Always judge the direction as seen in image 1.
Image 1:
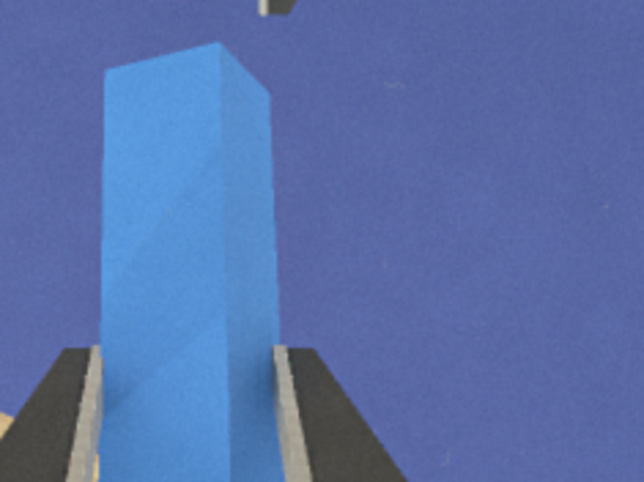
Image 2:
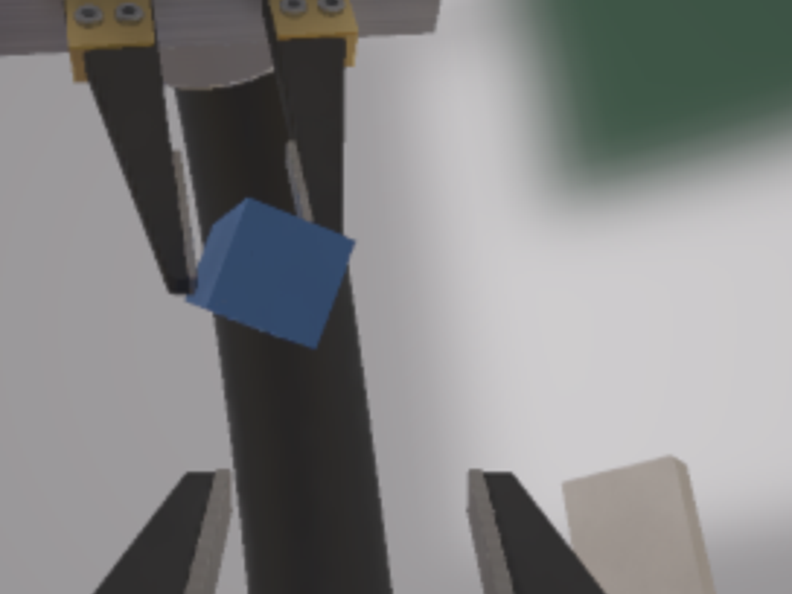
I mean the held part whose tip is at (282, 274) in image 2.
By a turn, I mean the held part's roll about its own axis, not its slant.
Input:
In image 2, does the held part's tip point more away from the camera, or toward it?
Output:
Toward
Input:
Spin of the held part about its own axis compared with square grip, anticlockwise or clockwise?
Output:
Anticlockwise
